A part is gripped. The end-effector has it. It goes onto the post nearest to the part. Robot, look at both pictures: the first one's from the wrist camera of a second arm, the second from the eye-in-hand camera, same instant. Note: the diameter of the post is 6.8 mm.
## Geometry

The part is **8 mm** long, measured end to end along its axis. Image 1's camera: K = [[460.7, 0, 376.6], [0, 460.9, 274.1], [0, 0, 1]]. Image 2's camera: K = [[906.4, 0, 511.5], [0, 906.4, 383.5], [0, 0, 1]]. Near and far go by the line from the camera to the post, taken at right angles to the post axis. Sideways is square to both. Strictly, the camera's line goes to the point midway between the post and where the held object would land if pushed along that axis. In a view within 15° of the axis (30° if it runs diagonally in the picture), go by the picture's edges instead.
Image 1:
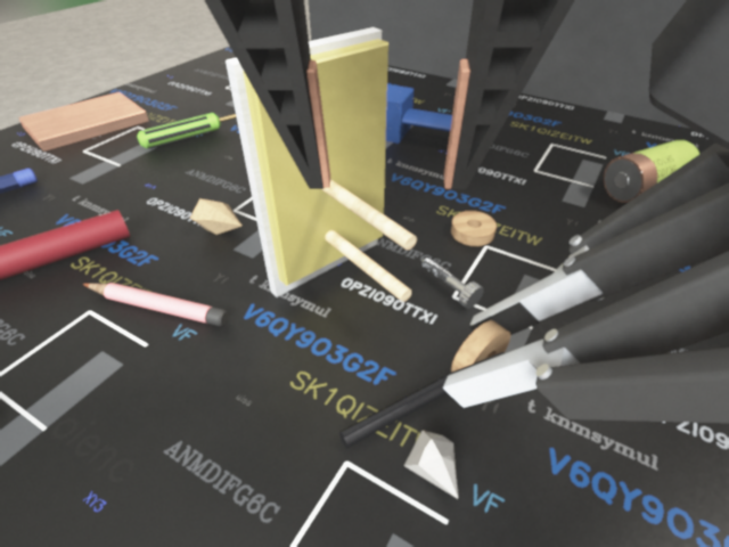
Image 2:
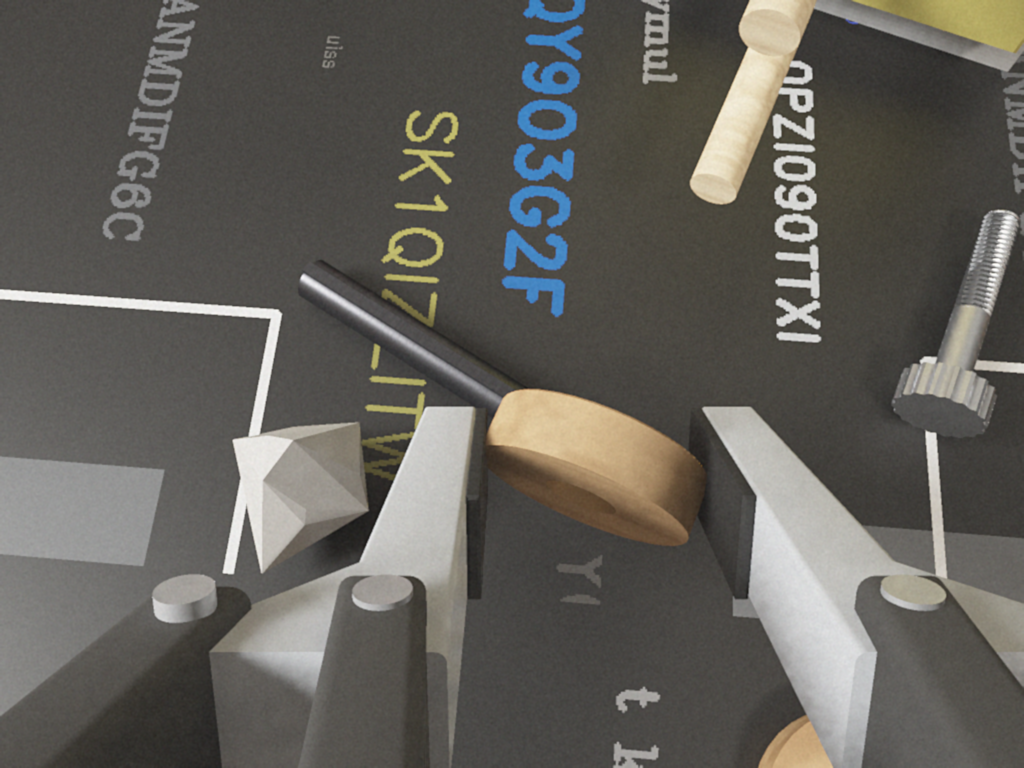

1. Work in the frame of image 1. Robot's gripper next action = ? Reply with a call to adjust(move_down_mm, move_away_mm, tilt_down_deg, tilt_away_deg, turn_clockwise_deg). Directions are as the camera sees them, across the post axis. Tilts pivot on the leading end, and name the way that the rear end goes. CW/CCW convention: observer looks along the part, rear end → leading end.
adjust(0.2, 0.6, 0, 0, 0)
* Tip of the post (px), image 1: (406, 295)
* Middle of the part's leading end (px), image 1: (474, 348)
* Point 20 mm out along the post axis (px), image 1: (436, 319)
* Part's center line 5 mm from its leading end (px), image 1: (483, 355)
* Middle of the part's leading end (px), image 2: (603, 442)
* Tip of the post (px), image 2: (713, 188)
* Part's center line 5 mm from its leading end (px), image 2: (589, 477)
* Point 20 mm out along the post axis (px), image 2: (664, 304)
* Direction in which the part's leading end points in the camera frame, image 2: [0.40, -0.86, 0.31]
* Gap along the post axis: 42 mm
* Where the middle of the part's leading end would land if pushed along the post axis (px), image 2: (712, 186)
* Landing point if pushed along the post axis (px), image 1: (406, 294)

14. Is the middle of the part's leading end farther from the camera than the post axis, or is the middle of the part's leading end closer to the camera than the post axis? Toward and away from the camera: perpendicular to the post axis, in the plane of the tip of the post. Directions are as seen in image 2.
Closer

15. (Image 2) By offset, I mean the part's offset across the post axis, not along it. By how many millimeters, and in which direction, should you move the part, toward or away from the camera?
1 mm away from the camera

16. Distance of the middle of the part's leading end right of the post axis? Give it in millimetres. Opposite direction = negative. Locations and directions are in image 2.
0
